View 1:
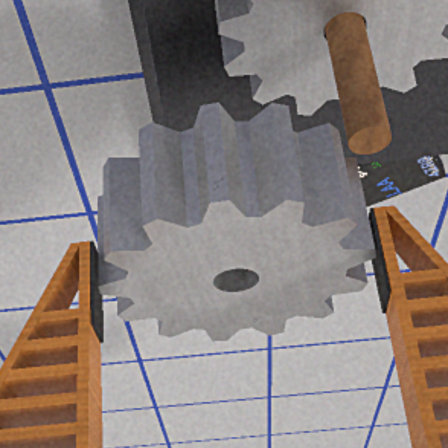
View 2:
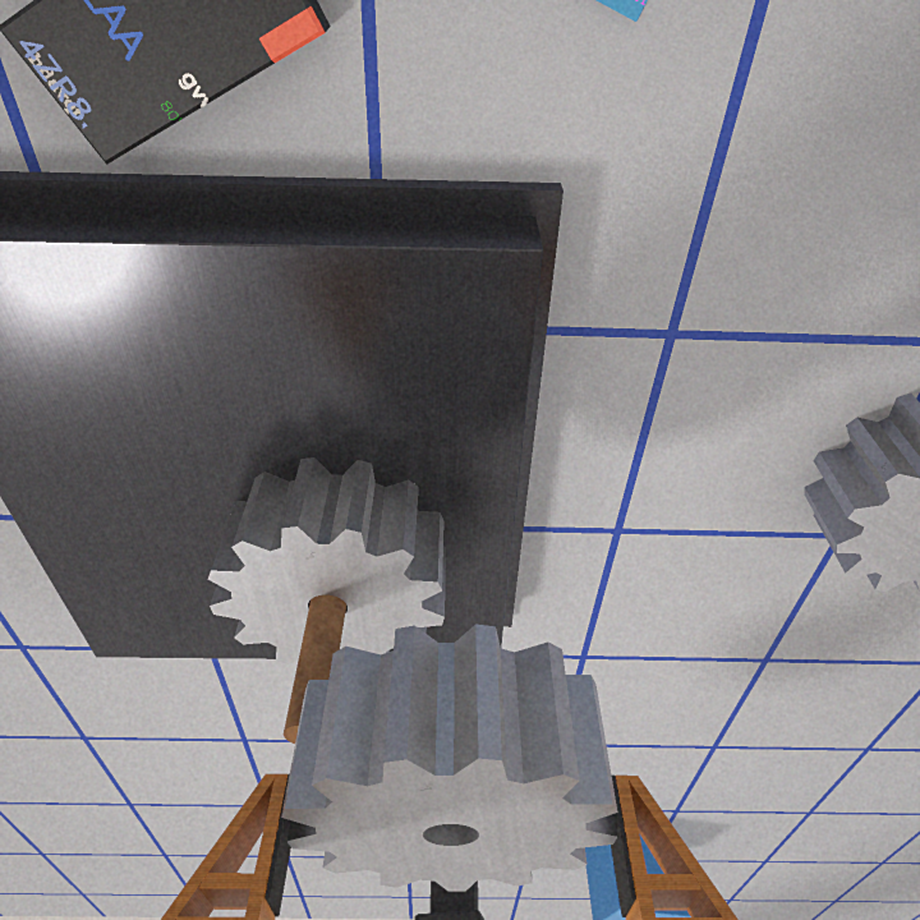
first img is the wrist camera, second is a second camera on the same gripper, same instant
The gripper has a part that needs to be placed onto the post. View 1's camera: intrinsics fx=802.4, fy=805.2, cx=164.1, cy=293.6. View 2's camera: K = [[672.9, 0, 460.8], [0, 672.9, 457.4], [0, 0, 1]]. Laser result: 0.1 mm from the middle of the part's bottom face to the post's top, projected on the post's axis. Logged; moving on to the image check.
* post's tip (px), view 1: (370, 140)
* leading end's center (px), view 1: (226, 191)
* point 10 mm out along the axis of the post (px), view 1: (380, 189)
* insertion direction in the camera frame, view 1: [-0.05, -0.87, 0.49]
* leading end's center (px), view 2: (452, 709)
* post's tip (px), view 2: (304, 735)
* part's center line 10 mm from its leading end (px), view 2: (451, 773)
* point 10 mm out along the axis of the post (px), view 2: (293, 797)
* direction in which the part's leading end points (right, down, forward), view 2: [0.00, -0.65, 0.76]
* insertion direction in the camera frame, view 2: [0.00, -0.65, 0.76]
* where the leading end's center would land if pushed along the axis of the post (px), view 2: (452, 708)
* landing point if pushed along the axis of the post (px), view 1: (226, 190)
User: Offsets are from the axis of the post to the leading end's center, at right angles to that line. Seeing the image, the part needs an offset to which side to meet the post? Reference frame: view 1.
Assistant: The right
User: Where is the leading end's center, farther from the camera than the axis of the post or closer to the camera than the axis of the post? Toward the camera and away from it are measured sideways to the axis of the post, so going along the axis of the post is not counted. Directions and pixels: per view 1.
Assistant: farther
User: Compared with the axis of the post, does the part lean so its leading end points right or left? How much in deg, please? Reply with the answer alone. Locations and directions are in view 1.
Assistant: 0°
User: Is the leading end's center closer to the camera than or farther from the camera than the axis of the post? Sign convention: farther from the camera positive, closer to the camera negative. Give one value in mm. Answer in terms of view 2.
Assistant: -12
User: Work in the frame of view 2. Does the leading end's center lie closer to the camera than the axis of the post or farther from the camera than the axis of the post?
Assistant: closer
